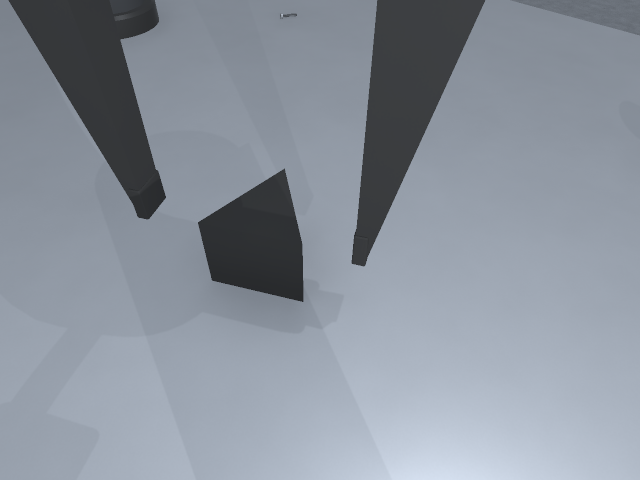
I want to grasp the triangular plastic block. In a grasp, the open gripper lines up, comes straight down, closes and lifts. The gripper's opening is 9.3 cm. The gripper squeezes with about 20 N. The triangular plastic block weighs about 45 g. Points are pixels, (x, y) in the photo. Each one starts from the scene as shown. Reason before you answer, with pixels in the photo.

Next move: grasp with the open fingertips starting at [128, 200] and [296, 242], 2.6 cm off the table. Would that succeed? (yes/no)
Way in: a finger hits the triangular plastic block at [296, 219].
Answer: no

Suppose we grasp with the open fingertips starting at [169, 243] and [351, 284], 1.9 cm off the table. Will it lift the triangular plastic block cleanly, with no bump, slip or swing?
Way in: clear.
The fingers overlap it by 2.2 cm from their tips.
Width at the pads: 4.8 cm
Once gripped, the pads press on it head-on.
Weight: about 45 g
Center of mass: [265, 240], 1.4 cm horizontally from the middle of where it's gripped
The pads can hold that.
Answer: Yes

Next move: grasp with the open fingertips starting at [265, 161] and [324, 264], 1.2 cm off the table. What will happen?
Way in: clear.
The fingers overlap it by 2.9 cm from their tips.
They only catch its edge, so the first finger pushes it aside.
Answer: A finger catches its edge, and pushes it aside.

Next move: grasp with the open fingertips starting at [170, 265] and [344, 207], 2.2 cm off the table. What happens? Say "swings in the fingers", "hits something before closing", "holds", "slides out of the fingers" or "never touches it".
Way in: clear.
The fingers overlap it by 1.9 cm from their tips.
Width at the pads: 4.7 cm
Once gripped, the pads press on it about 10° from head-on.
Weight: about 45 g
Center of mass: [265, 240], 0.8 cm horizontally from the middle of where it's gripped
The pads can hold that.
Answer: holds
